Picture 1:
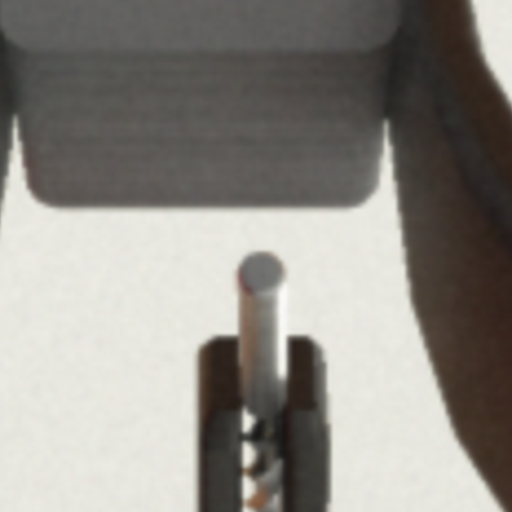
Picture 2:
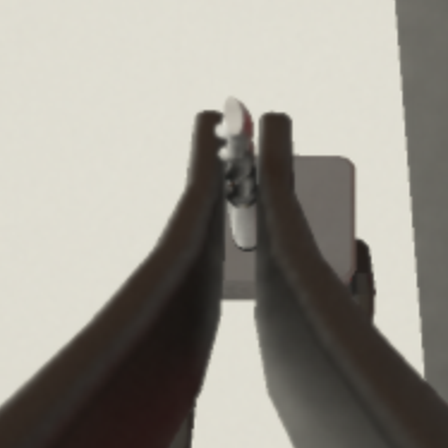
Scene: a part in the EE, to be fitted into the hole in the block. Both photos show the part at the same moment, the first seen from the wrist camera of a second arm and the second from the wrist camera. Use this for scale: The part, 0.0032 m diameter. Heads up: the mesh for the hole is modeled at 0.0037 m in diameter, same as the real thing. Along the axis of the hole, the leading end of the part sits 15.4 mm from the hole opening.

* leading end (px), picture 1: (261, 272)
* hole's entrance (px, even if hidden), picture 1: (264, 128)
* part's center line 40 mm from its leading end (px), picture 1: (263, 473)
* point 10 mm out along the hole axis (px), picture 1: (262, 200)
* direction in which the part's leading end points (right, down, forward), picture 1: [-0.01, -0.49, -0.87]
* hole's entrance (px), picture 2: (248, 237)
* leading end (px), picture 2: (247, 235)
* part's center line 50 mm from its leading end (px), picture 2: (233, 121)
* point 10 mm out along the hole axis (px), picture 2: (247, 222)
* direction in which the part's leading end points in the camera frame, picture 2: [0.00, 0.23, 0.97]
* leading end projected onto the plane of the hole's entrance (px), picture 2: (247, 257)
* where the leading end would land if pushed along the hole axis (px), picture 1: (264, 168)
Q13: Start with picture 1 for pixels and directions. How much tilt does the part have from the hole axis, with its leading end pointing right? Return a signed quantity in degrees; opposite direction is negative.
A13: -0.8
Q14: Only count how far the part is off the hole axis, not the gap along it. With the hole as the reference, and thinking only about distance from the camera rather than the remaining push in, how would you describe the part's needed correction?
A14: Further from the camera
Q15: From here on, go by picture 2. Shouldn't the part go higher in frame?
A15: Yes
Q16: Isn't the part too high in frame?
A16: No
